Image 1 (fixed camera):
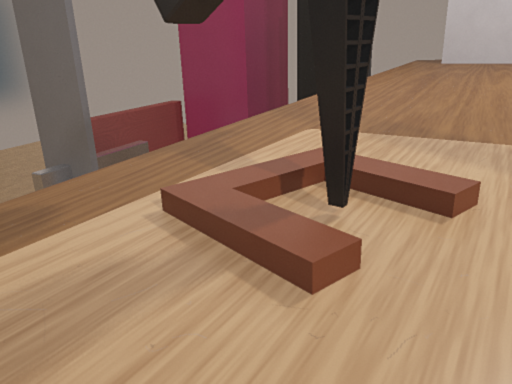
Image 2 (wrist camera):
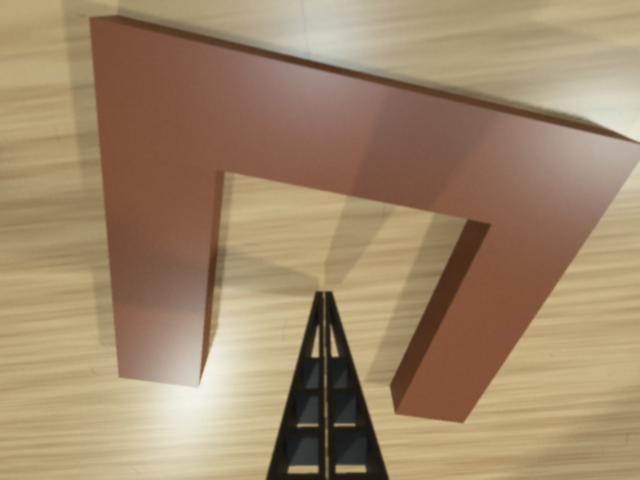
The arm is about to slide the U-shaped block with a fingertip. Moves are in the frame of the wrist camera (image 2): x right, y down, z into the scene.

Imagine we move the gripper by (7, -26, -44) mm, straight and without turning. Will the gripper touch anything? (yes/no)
no

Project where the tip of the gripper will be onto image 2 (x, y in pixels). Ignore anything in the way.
(357, 214)

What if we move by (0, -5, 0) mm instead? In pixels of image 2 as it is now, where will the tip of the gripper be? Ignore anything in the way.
(324, 286)
